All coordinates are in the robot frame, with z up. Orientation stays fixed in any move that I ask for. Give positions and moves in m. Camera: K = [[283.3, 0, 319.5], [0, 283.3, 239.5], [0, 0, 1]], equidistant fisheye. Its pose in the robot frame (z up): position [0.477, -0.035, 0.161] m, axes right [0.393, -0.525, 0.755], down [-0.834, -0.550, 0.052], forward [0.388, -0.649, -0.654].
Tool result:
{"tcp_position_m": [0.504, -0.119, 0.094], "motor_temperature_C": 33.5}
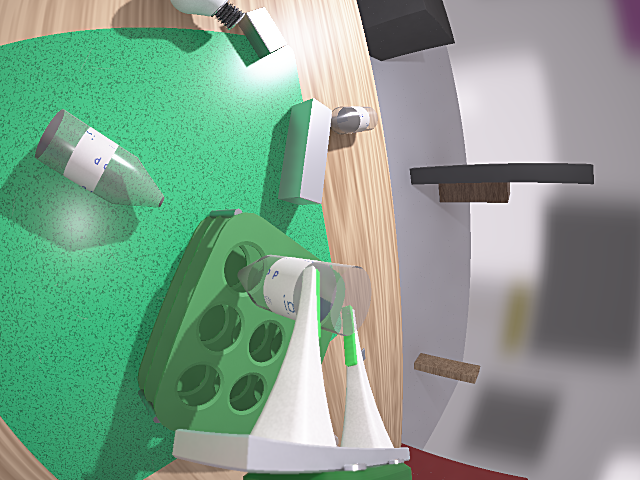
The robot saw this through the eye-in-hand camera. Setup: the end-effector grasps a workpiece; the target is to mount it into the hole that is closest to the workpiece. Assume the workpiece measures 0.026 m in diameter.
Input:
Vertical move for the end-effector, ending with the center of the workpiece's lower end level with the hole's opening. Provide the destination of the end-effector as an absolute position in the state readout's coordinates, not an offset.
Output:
[0.504, -0.119, 0.093]
